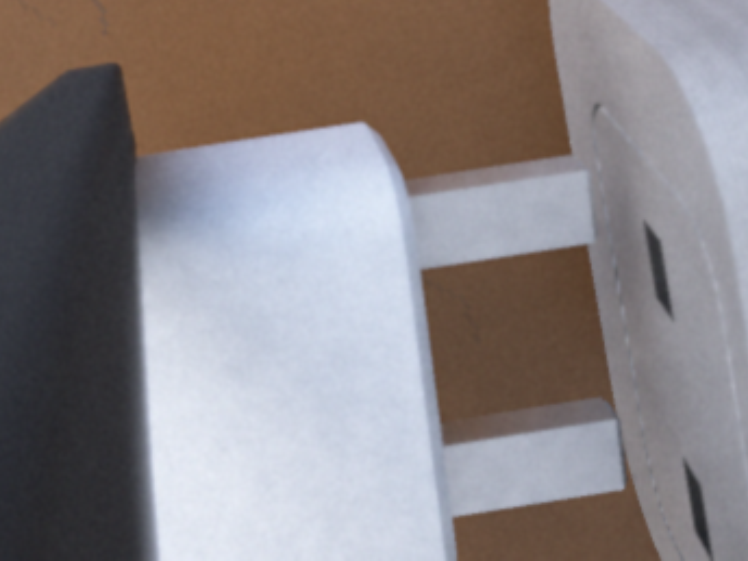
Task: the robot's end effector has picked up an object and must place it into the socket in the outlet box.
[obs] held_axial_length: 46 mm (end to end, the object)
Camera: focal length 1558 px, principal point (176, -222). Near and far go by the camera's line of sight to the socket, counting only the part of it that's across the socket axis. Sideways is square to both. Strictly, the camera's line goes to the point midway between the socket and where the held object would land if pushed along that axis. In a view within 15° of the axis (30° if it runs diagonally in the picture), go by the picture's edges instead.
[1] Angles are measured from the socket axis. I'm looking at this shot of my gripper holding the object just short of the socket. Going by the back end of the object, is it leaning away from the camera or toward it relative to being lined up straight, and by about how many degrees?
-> Toward the camera, 3.9°

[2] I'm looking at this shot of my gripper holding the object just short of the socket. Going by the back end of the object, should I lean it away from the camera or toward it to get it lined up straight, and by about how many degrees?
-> Away from the camera, 3.9°

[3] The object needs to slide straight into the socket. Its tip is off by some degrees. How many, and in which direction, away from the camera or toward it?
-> 3.9 degrees, away from the camera.

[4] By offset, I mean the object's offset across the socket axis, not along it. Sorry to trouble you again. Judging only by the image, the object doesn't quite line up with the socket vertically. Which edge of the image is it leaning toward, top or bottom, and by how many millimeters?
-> Top, 7 mm
